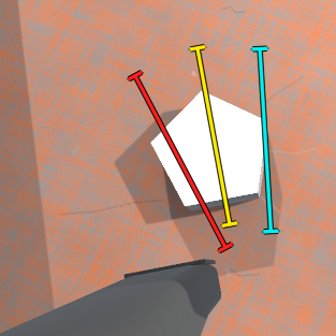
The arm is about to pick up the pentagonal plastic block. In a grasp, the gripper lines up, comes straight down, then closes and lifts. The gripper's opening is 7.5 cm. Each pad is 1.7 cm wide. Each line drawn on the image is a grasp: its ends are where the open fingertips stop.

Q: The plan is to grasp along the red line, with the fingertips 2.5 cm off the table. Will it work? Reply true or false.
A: false
